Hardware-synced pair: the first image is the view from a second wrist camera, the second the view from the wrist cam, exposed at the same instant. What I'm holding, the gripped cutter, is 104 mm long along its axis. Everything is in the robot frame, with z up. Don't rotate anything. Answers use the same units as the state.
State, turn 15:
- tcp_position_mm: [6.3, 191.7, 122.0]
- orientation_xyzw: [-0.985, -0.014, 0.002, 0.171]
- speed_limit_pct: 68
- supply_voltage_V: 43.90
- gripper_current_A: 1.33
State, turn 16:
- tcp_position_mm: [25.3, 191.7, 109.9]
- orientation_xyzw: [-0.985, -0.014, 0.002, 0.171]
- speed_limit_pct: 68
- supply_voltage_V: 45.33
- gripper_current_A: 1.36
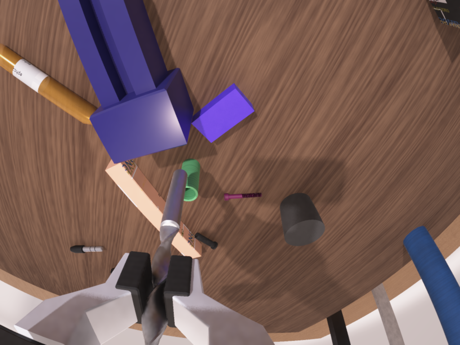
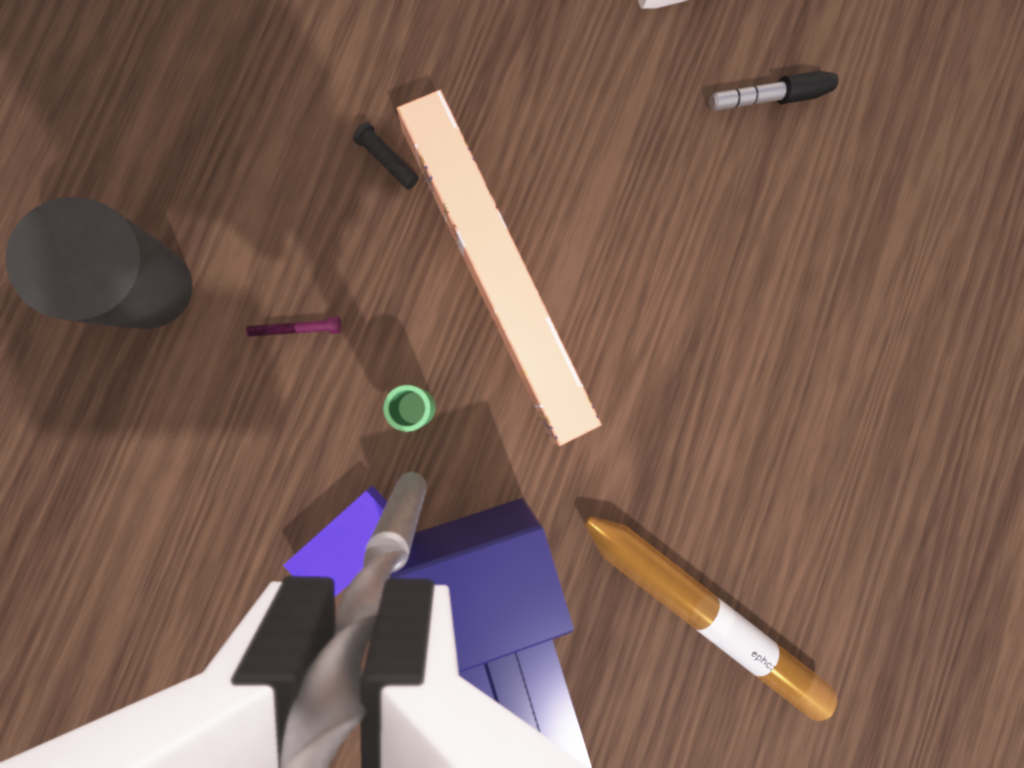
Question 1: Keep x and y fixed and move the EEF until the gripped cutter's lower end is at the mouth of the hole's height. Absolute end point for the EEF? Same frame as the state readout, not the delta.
[25.3, 191.7, 102.3]
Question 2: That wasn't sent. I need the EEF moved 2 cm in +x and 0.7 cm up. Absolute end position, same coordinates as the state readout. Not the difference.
[45.3, 191.7, 116.9]
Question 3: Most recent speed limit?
68%
